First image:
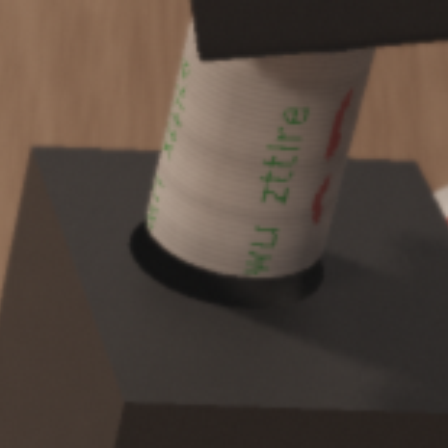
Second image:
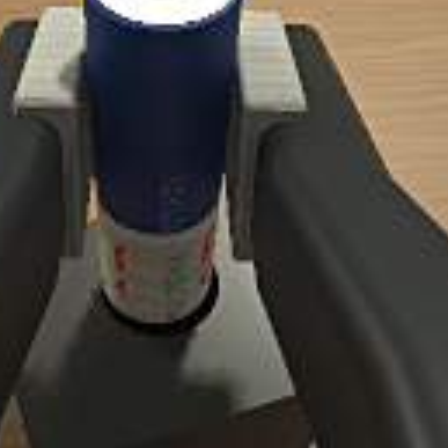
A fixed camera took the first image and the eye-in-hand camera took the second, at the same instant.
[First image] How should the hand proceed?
It's lined up and straight, so slide it straight in.
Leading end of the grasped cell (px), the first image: (234, 235)
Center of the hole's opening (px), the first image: (226, 257)
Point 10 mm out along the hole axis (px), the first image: (252, 149)
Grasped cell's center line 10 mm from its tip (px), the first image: (260, 126)
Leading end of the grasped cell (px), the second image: (156, 276)
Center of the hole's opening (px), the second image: (159, 284)
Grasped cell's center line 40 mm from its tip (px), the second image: (161, 56)
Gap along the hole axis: 2.4 mm
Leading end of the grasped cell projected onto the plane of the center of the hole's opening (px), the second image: (155, 285)
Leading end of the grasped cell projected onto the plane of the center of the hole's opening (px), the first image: (227, 260)

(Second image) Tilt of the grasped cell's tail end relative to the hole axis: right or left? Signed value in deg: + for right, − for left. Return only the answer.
0

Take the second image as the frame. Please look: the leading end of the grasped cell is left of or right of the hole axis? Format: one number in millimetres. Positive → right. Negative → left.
-0.5
